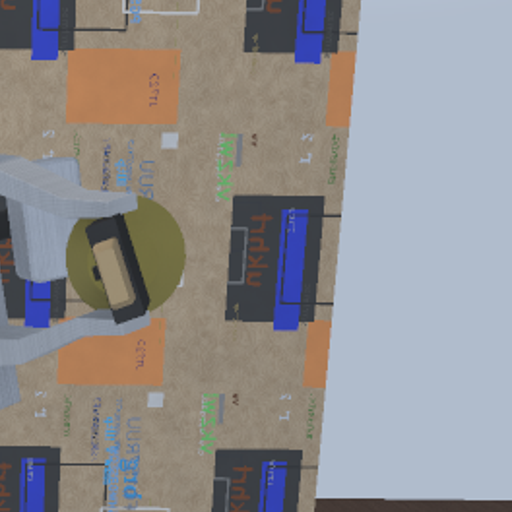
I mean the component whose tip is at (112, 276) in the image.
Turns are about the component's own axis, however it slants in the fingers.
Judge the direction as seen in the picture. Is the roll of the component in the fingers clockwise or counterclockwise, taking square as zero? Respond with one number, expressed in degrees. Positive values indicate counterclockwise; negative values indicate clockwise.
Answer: 11
